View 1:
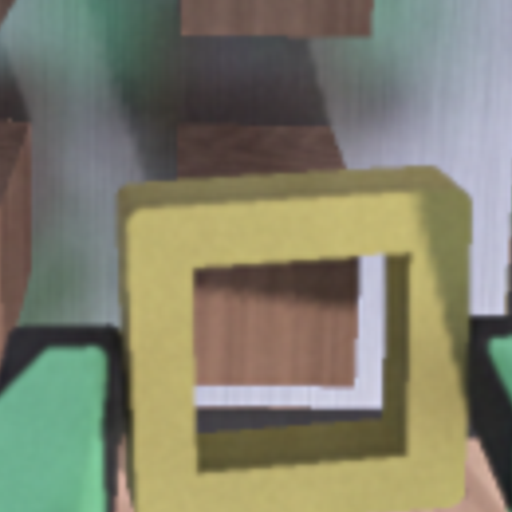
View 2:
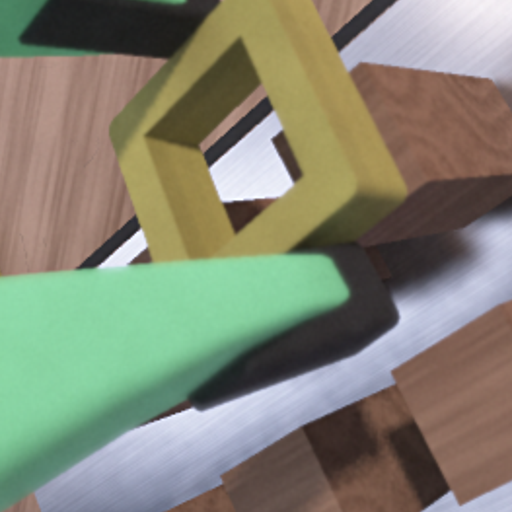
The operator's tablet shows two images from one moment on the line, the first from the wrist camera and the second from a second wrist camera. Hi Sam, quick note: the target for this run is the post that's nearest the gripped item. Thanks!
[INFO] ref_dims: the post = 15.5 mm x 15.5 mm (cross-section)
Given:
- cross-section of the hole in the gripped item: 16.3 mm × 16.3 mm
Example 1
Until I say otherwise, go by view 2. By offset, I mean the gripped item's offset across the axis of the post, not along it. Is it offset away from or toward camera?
Away
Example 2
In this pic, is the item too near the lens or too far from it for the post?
Too far
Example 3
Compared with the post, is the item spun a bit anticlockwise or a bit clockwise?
anticlockwise
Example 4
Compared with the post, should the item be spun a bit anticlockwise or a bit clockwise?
clockwise
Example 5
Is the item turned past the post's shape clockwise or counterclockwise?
counterclockwise
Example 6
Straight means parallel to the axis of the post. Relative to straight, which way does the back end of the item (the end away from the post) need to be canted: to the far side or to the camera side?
Camera side
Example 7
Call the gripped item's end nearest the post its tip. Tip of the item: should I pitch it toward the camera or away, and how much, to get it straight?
Away, 4.0°
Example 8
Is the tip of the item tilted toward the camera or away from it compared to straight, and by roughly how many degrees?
Toward the camera, 4.0°
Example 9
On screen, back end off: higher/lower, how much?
Higher, 7.5°
